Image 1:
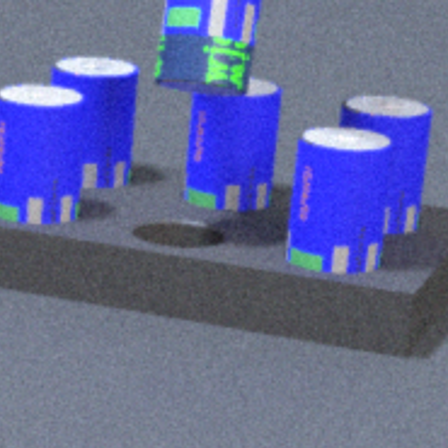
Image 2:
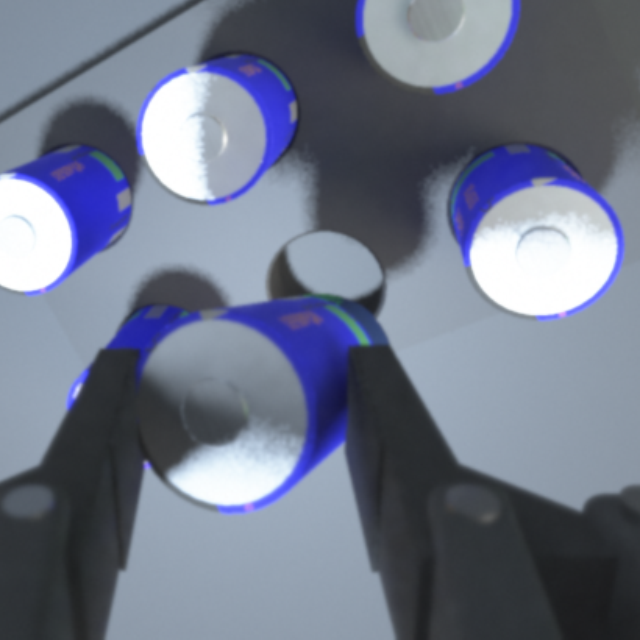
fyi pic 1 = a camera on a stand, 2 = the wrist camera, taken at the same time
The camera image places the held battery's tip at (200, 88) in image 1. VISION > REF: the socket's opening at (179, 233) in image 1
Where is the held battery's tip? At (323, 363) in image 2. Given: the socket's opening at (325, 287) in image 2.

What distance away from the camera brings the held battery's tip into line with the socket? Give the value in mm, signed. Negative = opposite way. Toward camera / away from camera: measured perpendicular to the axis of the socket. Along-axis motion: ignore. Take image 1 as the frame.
2
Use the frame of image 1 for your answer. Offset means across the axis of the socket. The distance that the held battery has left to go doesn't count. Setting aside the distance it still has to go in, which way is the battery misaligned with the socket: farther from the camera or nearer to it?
Nearer
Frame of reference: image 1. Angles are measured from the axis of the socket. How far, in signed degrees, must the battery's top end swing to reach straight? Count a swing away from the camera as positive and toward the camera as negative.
-19°
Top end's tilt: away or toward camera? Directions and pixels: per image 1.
away
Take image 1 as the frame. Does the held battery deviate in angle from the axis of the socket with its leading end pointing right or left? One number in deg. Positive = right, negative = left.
-3
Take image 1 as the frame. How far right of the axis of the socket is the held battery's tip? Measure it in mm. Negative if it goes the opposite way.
2
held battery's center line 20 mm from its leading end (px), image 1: (211, 16)
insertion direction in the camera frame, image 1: [-0.04, 0.91, 0.42]
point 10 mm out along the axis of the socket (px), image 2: (321, 302)
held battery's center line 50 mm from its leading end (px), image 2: (217, 411)
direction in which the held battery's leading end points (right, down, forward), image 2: [0.42, -0.03, 0.91]
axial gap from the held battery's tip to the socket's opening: 42 mm
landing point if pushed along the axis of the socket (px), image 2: (339, 289)
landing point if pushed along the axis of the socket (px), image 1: (187, 236)
